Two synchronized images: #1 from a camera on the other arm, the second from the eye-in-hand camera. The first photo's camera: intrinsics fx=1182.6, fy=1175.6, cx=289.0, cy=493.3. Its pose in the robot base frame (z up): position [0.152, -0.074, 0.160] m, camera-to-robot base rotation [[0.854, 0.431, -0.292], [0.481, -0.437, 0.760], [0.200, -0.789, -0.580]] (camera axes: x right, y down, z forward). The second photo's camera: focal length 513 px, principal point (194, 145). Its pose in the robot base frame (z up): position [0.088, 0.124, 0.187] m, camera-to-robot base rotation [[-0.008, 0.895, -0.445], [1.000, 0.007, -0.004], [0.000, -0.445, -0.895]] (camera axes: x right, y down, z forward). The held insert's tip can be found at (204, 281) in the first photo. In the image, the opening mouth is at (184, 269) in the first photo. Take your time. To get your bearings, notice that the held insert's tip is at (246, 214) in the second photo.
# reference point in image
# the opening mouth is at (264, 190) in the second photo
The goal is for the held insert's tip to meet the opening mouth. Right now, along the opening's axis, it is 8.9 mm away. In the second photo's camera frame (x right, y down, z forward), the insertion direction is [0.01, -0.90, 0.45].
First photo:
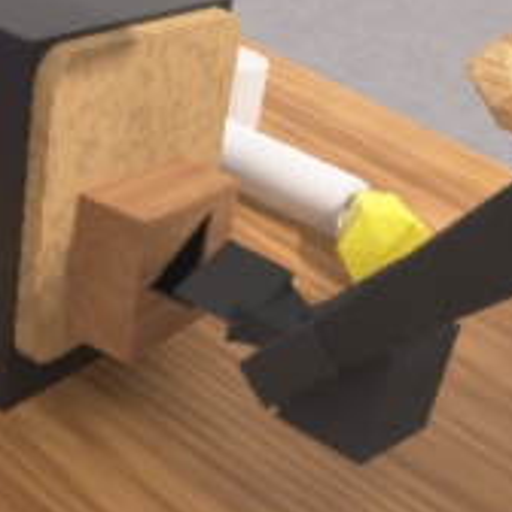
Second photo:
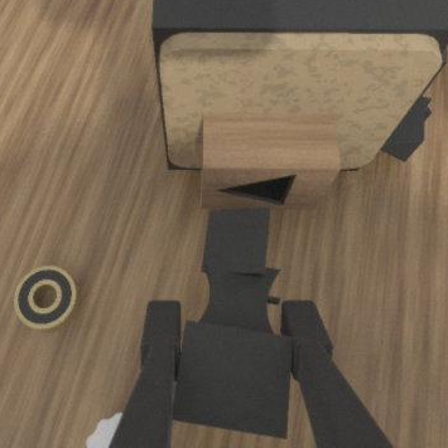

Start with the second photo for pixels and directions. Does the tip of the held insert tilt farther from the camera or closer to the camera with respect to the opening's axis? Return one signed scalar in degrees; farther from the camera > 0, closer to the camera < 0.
+1
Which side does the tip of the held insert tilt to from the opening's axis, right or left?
Right
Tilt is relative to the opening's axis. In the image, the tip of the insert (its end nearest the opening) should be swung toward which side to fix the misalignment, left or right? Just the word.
left
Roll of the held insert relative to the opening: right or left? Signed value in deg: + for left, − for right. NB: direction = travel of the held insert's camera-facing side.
-2
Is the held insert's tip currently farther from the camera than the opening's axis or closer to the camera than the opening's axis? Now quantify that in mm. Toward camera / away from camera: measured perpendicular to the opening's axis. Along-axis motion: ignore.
4 mm closer
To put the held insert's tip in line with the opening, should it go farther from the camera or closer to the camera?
Farther
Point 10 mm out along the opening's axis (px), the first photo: (221, 286)
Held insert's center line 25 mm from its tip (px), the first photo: (291, 329)
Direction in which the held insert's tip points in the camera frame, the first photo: [-0.78, -0.49, 0.39]
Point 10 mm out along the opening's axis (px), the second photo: (266, 221)
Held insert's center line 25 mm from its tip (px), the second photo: (237, 299)
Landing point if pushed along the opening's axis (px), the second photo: (245, 187)
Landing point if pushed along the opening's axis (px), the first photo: (171, 266)
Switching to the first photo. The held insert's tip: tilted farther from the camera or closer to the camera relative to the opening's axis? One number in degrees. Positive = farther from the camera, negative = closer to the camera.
+7
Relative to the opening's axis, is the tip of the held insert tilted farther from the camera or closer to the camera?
Farther
